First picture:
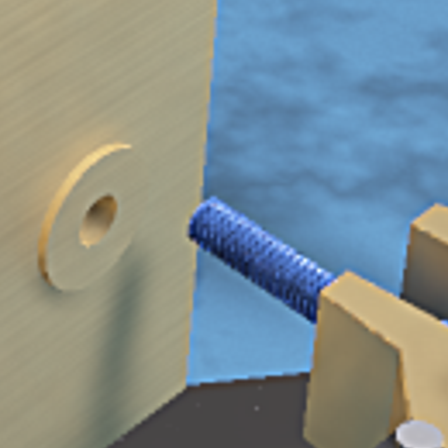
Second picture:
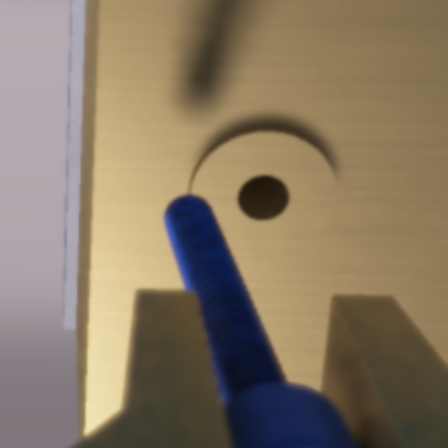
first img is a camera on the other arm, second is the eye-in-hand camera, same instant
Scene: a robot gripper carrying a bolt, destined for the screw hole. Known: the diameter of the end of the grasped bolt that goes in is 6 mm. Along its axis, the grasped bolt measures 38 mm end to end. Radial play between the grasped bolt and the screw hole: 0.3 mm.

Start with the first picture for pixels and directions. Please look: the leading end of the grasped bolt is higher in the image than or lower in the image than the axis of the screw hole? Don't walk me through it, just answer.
Higher
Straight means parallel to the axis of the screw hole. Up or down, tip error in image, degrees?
Up 5°
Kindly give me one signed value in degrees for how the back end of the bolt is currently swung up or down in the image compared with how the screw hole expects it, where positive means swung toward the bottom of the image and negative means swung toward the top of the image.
+5°
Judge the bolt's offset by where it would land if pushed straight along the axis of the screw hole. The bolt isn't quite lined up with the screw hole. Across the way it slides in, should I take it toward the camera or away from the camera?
toward
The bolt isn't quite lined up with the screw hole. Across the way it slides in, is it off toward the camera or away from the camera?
away
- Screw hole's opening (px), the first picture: [98, 220]
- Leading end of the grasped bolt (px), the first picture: [202, 218]
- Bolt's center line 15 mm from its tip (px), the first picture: [301, 284]
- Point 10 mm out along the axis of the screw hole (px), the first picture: [165, 258]
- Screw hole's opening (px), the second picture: [263, 198]
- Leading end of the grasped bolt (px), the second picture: [187, 215]
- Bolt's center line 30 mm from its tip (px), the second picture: [267, 425]
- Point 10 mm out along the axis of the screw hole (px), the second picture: [285, 250]
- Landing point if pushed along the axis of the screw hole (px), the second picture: [179, 181]
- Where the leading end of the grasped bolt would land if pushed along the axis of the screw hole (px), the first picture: [156, 193]
